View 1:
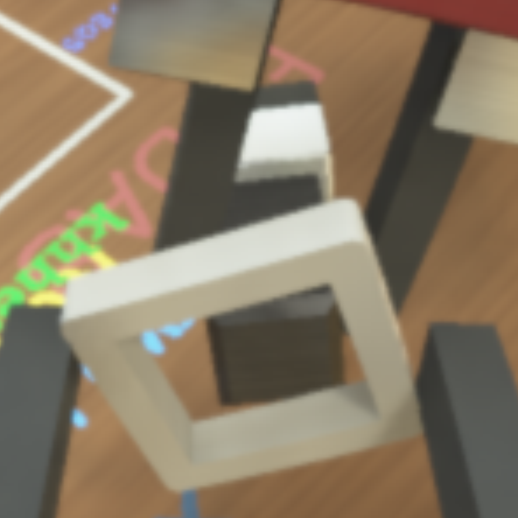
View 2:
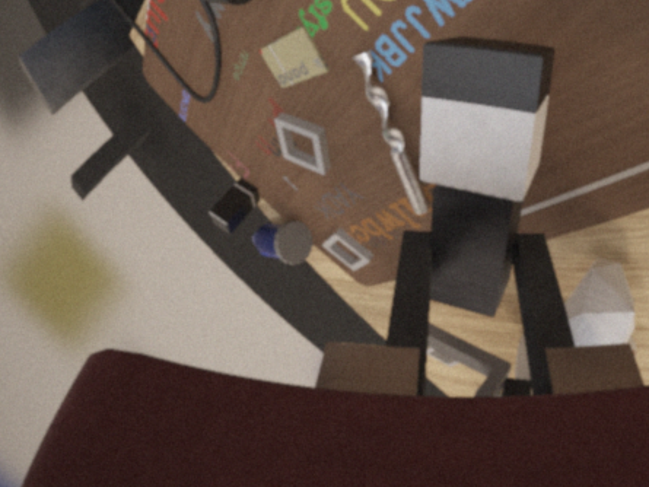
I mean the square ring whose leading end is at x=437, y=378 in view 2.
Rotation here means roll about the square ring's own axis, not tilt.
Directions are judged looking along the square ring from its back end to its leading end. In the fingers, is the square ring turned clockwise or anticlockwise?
Anticlockwise

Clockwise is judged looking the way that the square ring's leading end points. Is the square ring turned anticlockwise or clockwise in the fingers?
Anticlockwise

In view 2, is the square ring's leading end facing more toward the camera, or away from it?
Toward

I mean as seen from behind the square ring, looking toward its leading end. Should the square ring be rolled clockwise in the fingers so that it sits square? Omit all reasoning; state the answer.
Yes

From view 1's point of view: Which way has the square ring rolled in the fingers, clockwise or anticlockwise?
Anticlockwise
